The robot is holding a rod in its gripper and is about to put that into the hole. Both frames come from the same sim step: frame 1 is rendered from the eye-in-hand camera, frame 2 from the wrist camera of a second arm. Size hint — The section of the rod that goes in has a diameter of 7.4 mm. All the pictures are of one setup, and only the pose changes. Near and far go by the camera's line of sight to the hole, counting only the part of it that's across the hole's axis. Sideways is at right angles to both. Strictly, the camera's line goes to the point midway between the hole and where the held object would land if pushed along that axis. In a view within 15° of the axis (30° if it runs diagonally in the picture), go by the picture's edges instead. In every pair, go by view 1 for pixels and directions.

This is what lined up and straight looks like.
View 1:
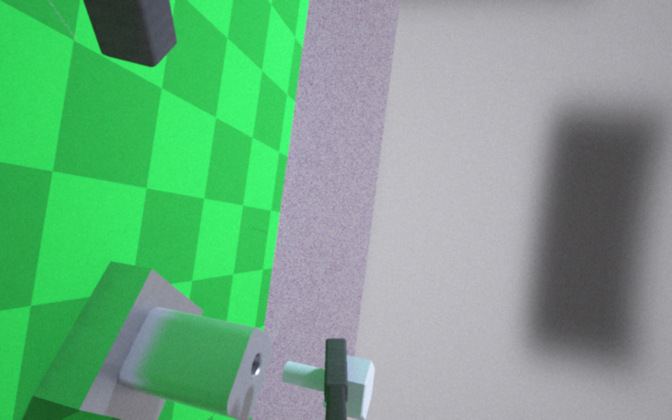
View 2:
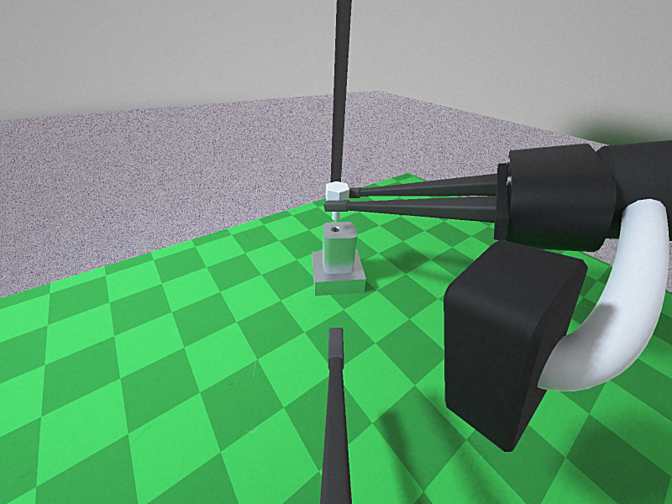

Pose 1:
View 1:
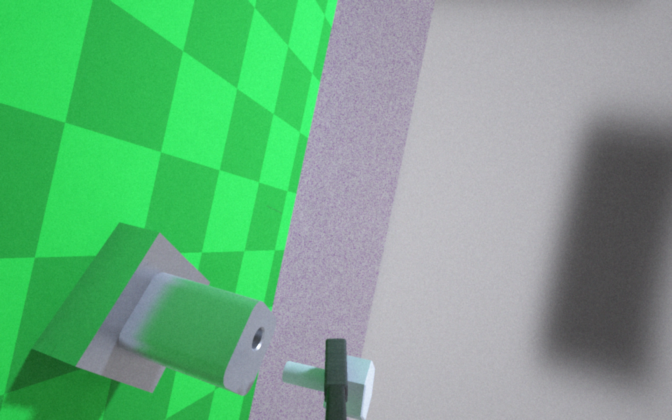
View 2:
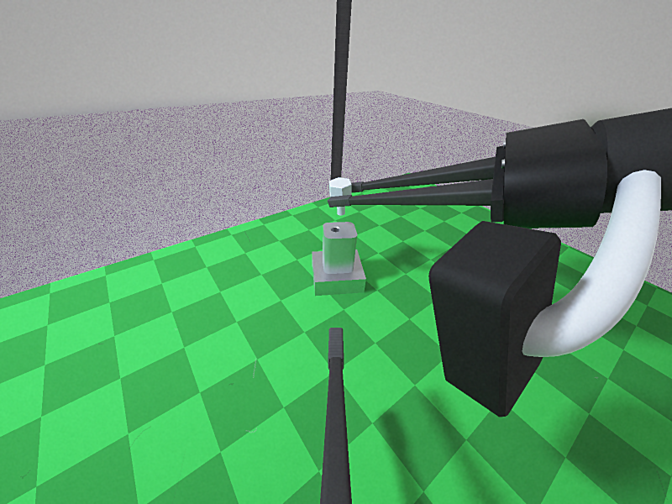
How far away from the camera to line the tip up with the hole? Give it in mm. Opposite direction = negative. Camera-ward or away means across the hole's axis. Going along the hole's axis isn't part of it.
-8.5

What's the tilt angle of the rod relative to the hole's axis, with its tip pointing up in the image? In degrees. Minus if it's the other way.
-5
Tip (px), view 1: [286, 371]
